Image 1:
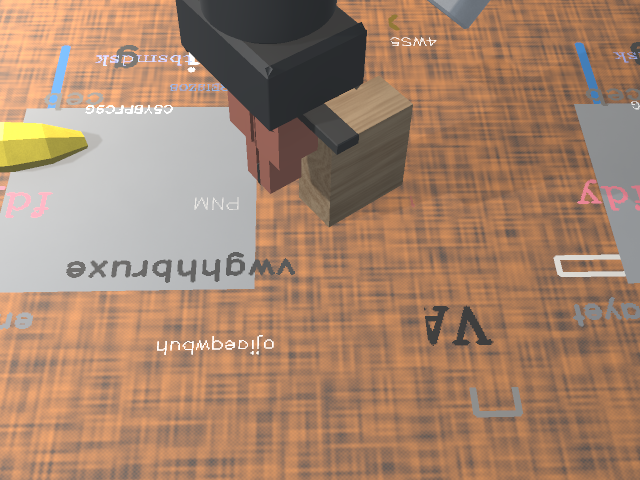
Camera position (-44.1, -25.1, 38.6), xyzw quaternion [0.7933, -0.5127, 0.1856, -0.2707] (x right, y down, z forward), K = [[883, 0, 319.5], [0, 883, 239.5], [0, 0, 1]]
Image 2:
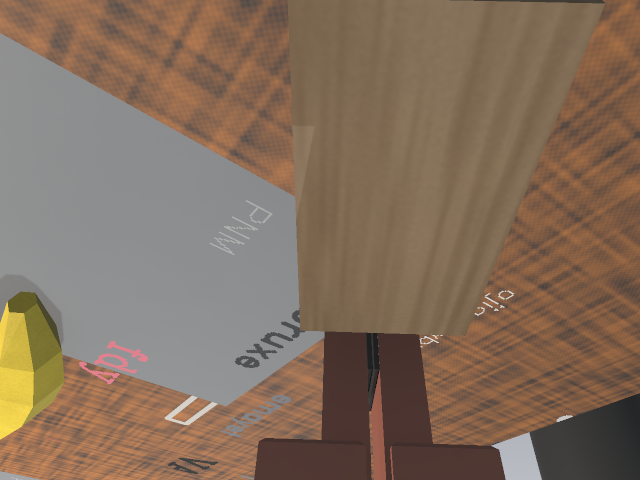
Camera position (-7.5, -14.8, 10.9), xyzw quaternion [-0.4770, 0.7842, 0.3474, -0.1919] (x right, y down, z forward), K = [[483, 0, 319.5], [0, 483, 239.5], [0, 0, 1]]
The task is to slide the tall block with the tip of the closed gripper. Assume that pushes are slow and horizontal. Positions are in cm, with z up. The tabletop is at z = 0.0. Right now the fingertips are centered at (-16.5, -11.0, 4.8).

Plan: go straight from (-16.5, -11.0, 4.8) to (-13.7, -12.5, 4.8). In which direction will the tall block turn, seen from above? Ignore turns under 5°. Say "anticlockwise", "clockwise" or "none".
none
